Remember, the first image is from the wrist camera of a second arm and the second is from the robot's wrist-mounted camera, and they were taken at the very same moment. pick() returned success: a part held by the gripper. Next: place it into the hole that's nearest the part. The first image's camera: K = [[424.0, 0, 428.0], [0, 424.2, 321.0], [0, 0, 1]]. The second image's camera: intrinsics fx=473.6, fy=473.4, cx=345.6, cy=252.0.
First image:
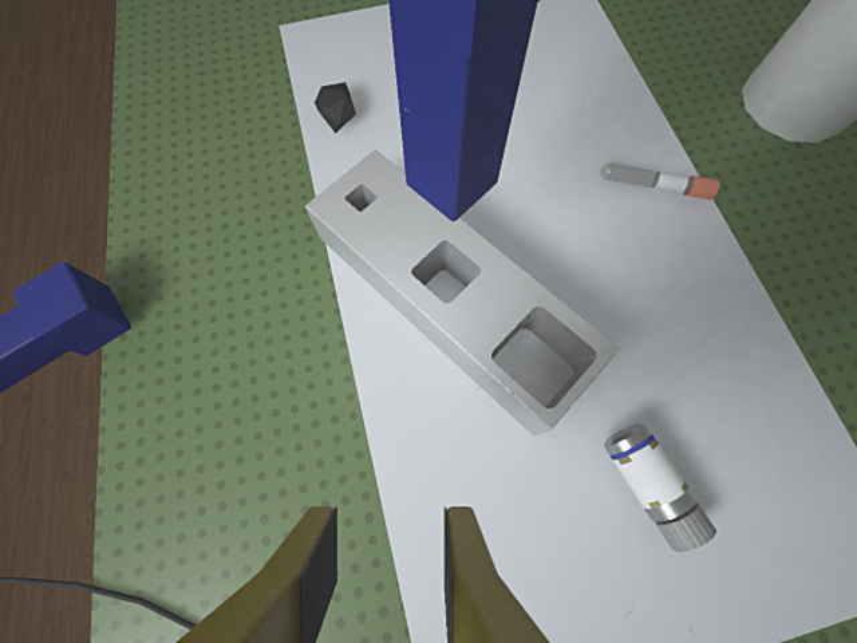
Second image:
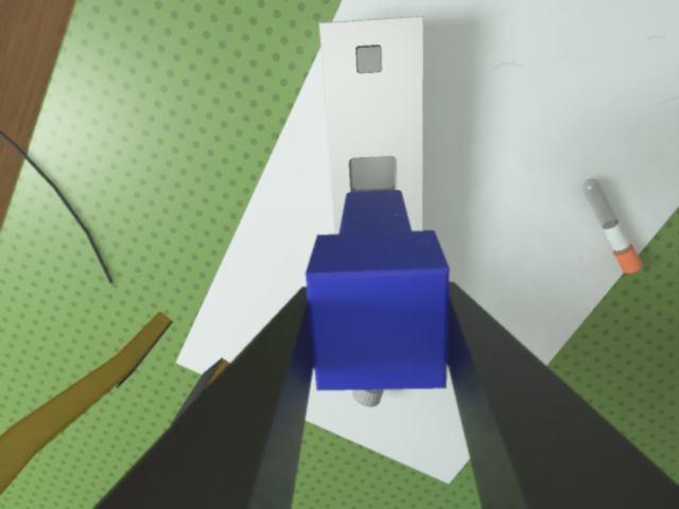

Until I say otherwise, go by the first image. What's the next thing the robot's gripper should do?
It's lined up and straight, so guide it straight in.
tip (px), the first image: x=451, y=181
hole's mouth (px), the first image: x=446, y=271
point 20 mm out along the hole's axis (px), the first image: x=447, y=251
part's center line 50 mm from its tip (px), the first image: x=460, y=41
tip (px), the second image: x=374, y=218
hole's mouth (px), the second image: x=373, y=180
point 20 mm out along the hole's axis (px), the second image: x=373, y=189
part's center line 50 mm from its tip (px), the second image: x=376, y=265
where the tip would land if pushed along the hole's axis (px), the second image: x=373, y=180
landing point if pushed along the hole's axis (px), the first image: x=446, y=271
